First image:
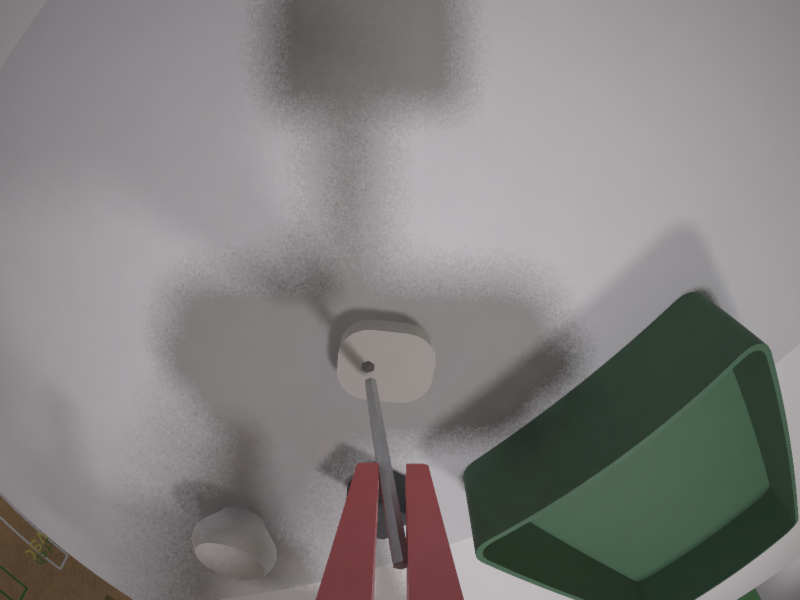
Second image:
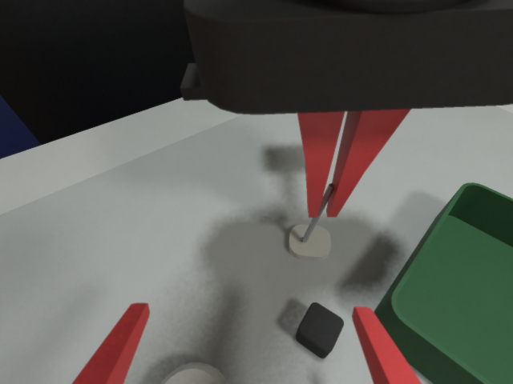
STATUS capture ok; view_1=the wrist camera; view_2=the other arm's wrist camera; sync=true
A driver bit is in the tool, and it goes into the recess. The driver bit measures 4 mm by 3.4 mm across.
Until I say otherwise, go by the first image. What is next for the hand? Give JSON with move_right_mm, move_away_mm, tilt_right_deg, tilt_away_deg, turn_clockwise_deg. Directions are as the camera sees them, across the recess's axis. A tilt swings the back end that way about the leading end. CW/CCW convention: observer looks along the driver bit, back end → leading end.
{"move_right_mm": -1.2, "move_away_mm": -3.2, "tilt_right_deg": -8, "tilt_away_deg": 0, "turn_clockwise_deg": 1}
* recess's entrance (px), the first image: (367, 366)
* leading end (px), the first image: (370, 381)
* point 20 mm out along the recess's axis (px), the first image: (364, 406)
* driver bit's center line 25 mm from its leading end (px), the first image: (379, 436)
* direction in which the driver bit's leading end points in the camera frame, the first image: [-0.15, -0.43, 0.89]
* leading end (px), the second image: (304, 240)
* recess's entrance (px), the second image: (302, 239)
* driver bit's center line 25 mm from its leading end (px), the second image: (313, 223)
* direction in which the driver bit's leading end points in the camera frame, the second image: [-0.11, 0.62, 0.78]
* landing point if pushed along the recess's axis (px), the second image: (304, 243)
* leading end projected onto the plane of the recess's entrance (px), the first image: (370, 375)
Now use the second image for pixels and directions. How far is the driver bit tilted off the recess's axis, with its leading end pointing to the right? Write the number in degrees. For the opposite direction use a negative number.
-8
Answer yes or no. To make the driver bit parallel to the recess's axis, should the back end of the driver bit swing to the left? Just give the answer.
yes
